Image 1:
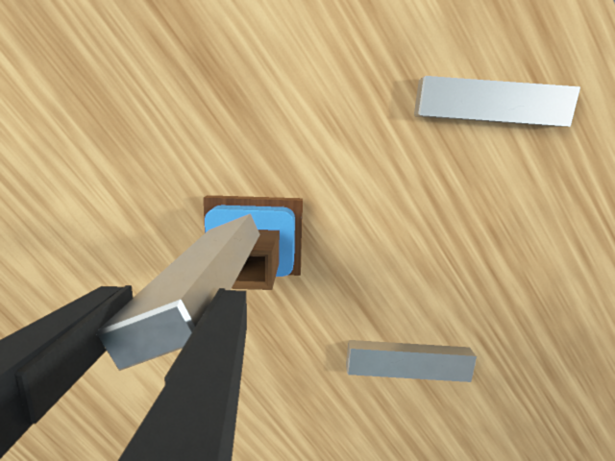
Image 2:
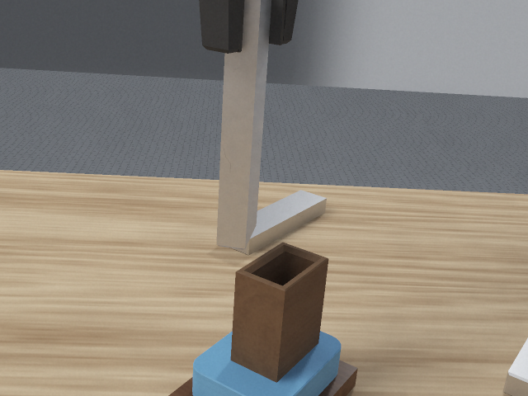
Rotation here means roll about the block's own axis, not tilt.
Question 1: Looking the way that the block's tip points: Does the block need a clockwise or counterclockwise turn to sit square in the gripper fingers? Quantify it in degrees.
clockwise, 23°

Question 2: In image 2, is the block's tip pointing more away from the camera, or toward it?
away

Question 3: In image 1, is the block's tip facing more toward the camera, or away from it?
away
